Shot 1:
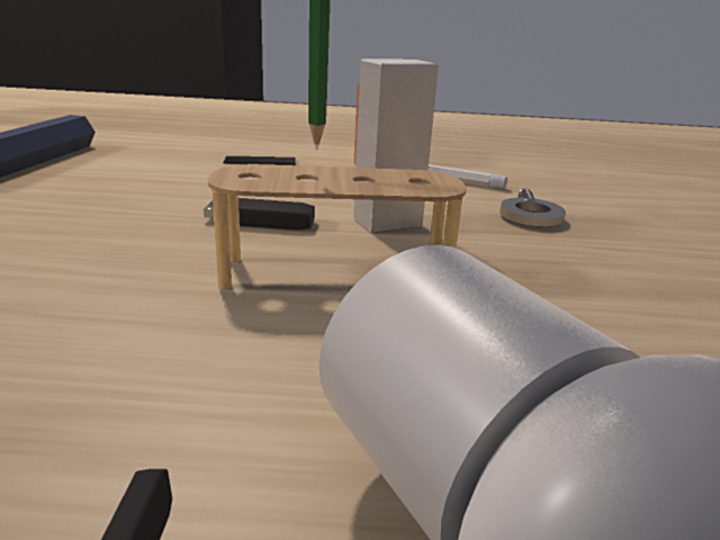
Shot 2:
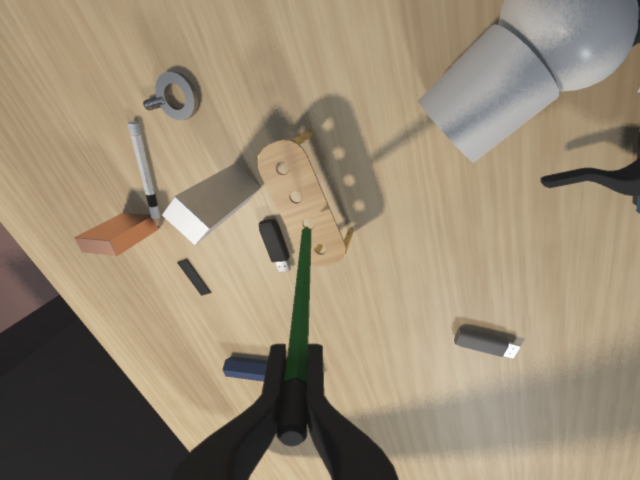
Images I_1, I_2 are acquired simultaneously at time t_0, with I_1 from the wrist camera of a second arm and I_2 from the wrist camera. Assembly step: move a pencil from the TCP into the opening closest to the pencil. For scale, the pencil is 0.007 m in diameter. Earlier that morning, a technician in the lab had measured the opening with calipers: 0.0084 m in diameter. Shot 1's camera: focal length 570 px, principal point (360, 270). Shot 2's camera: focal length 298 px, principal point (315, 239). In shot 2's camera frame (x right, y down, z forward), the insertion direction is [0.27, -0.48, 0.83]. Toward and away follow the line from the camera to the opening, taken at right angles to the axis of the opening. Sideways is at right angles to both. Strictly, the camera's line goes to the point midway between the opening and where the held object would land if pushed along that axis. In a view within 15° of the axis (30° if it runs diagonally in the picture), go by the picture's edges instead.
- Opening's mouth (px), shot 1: (307, 177)
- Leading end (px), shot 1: (316, 150)
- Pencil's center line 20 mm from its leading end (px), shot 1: (317, 96)
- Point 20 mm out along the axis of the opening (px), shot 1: (308, 122)
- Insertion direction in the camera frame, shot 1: [-0.05, 0.91, 0.42]
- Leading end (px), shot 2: (307, 226)
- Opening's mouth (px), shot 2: (308, 224)
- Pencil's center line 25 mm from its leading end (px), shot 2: (305, 241)
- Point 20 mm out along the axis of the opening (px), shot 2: (299, 238)
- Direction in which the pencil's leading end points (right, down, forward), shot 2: [0.00, -0.39, 0.92]
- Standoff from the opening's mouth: 11.2 mm
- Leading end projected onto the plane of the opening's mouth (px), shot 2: (311, 218)
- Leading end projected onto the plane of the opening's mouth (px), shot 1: (316, 181)

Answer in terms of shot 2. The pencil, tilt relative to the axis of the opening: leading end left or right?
Left

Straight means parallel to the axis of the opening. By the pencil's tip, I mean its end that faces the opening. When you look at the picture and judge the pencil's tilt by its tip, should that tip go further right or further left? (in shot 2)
The tip should go further right.

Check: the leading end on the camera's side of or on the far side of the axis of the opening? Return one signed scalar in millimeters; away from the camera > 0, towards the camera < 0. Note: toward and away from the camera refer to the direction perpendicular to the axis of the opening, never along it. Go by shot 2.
-5.2

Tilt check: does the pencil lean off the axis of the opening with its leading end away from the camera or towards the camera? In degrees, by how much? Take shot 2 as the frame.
14.3° away

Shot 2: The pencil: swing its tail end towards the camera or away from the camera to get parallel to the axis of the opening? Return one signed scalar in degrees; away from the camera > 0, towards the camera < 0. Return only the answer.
+14.3

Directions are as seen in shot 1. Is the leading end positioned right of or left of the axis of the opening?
Right
